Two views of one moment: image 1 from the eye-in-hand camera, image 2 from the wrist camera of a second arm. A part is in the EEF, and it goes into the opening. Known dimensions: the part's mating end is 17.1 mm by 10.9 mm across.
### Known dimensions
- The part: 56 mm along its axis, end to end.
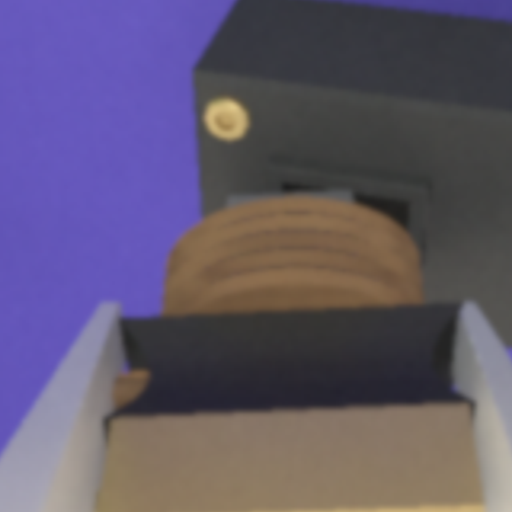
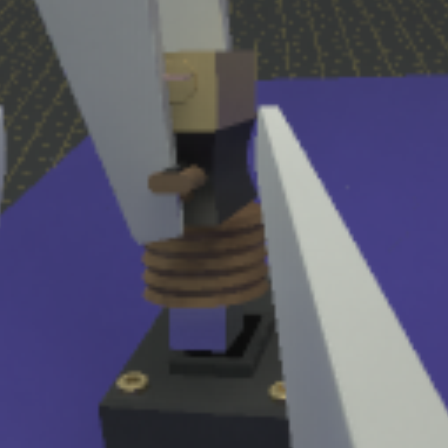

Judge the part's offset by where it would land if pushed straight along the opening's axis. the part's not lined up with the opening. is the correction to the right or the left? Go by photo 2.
to the right
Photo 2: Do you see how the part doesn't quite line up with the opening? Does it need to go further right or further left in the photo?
It needs to go further right.
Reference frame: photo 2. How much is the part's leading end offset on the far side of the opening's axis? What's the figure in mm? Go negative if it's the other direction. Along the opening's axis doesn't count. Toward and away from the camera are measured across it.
-6
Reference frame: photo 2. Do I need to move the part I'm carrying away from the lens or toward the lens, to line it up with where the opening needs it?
I need to move it away from the lens.
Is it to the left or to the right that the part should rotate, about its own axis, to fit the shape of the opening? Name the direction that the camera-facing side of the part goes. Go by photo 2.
Left
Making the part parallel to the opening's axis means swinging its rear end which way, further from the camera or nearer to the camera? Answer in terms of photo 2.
Nearer
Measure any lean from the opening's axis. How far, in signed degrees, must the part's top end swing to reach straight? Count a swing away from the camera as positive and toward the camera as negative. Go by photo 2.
-14°
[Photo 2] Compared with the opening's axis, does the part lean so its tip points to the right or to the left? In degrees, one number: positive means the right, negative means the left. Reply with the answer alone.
-5
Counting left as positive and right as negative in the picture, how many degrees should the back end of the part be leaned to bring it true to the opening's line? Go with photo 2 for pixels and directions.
5°
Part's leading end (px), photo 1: (291, 223)
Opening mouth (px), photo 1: (343, 226)
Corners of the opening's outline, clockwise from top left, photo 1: (281, 181), (410, 201), (404, 269), (281, 249)
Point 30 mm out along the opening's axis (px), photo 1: (291, 371)
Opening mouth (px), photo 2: (223, 335)
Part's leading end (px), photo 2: (207, 339)
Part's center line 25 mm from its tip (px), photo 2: (205, 213)
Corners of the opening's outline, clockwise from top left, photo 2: (206, 313), (263, 315), (242, 358), (182, 355)
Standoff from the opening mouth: 3 mm
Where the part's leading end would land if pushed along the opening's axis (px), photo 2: (209, 351)
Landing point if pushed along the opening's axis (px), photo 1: (296, 212)
